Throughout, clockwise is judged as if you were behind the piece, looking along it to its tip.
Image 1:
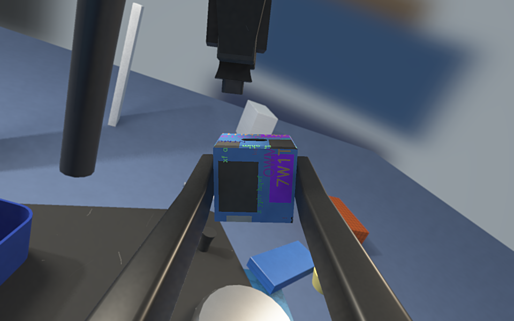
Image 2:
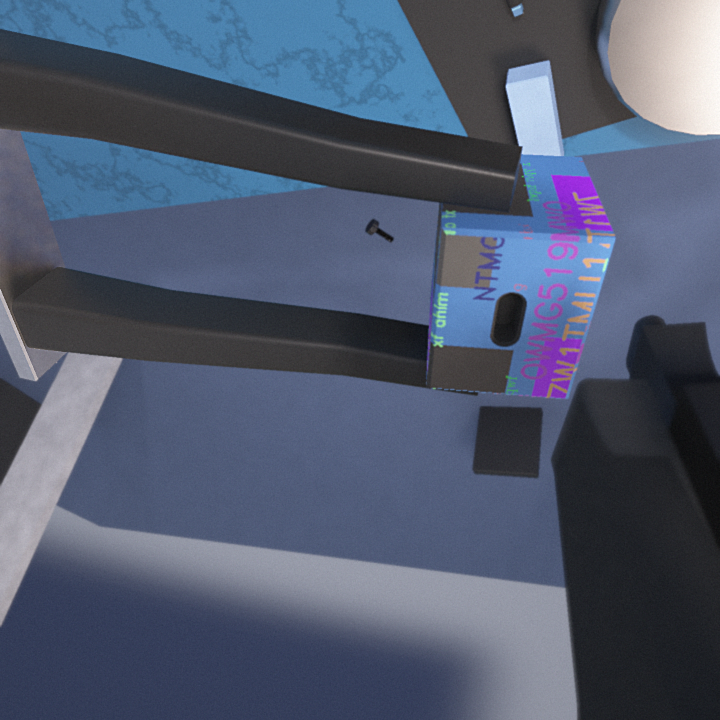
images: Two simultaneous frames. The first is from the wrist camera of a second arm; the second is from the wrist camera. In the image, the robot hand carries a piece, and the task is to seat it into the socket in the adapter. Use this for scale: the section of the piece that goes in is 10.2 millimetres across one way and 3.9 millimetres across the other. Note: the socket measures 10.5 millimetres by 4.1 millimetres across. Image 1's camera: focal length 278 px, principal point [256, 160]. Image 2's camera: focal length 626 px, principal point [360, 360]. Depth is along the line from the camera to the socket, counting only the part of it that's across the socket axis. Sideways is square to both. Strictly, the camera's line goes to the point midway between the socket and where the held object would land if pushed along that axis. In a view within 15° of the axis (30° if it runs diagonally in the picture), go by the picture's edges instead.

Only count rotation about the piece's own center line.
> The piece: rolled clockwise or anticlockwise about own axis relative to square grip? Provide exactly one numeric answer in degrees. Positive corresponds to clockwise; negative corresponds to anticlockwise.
-7.2
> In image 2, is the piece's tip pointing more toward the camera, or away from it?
Away
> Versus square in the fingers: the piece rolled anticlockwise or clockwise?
Anticlockwise
